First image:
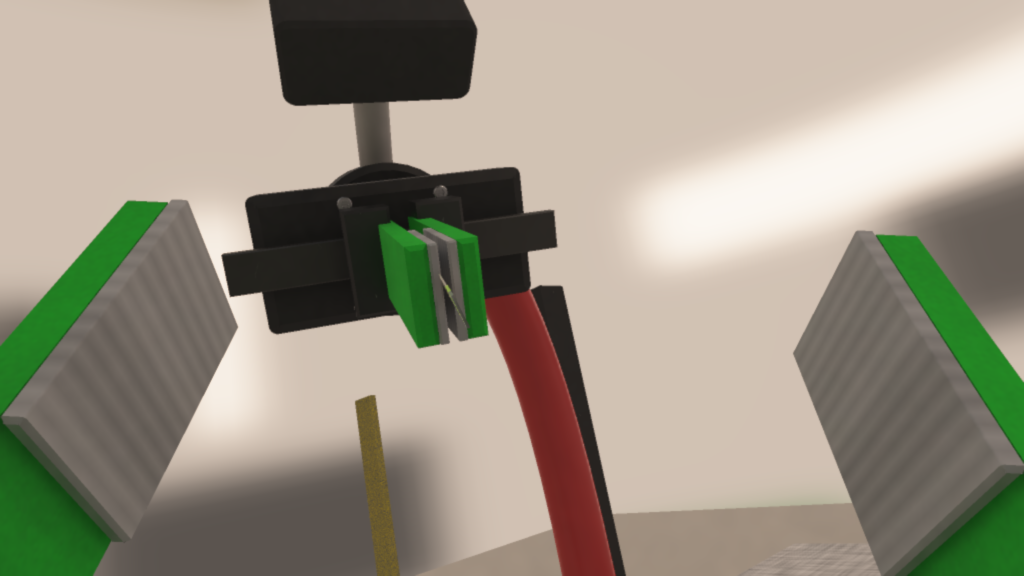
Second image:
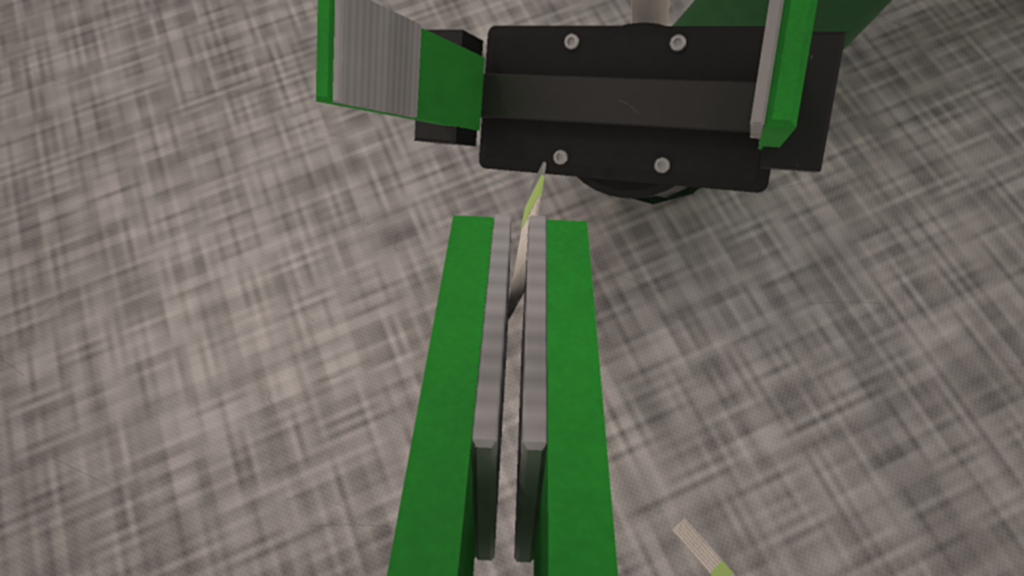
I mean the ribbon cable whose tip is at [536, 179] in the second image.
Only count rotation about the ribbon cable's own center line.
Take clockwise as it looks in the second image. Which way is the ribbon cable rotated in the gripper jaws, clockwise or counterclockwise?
clockwise
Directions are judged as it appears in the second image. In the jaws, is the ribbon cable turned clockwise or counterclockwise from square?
clockwise
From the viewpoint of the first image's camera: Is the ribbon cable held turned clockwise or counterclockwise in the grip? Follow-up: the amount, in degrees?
counterclockwise, 19°
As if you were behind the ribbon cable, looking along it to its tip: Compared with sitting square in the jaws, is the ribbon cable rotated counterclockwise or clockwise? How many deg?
clockwise, 19°
